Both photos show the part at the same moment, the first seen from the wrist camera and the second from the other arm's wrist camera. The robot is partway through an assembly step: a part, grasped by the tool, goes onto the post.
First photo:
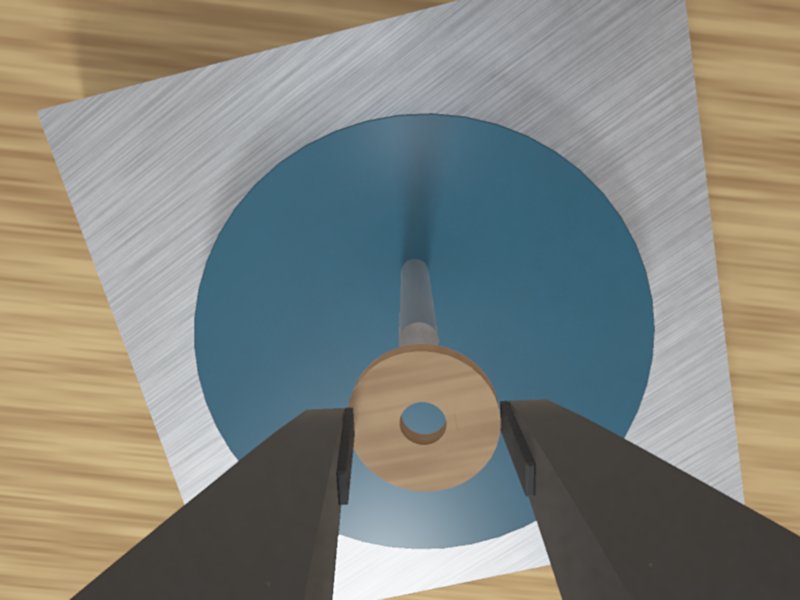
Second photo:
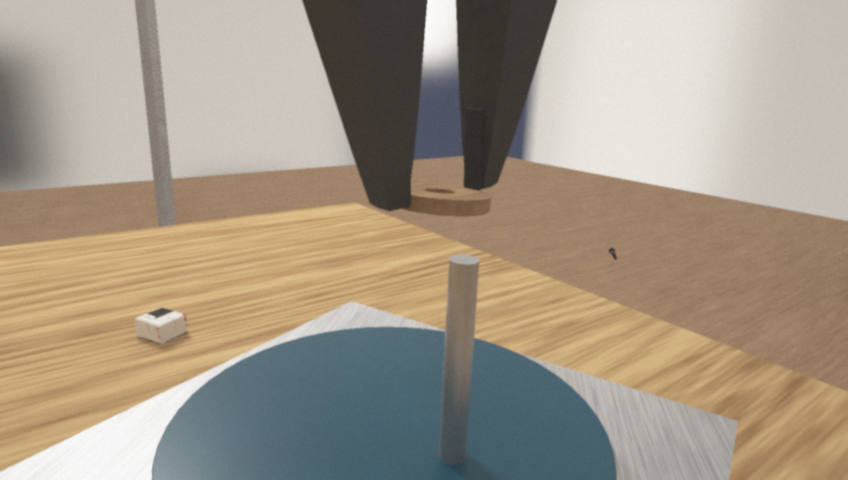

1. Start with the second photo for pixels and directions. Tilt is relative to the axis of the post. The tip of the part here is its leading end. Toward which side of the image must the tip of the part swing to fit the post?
Right
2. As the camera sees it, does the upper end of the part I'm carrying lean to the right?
Yes
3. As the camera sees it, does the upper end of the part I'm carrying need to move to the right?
No
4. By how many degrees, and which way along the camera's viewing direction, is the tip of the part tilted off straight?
4° toward the camera
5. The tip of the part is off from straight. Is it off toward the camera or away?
toward
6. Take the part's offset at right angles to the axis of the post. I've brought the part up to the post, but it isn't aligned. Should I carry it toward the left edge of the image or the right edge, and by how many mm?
The right edge, 7.5 mm
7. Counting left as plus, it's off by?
7.5 mm
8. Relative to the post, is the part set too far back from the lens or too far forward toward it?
Too far back from the lens, 5.8 mm.
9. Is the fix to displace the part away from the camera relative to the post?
No
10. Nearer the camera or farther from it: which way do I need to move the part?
Nearer the camera.
